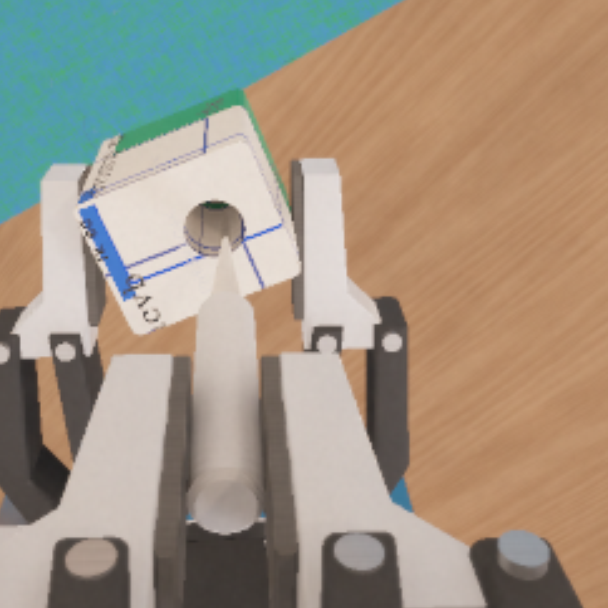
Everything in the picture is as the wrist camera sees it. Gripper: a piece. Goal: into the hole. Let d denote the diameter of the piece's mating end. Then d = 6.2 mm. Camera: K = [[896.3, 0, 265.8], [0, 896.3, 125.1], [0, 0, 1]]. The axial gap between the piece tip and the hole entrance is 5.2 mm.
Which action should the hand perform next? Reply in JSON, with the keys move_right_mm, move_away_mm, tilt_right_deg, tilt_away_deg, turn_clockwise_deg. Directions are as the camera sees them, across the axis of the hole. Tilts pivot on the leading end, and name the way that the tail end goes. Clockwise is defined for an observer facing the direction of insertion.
{"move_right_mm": -2.2, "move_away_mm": 0.0, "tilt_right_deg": 0, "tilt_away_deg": 0, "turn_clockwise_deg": 0}
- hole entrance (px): [214, 229]
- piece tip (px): [225, 239]
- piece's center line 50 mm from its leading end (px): [225, 382]
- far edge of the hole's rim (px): [214, 257]
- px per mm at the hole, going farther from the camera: 4.6
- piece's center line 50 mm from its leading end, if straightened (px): [225, 382]
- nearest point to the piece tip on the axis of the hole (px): [214, 239]
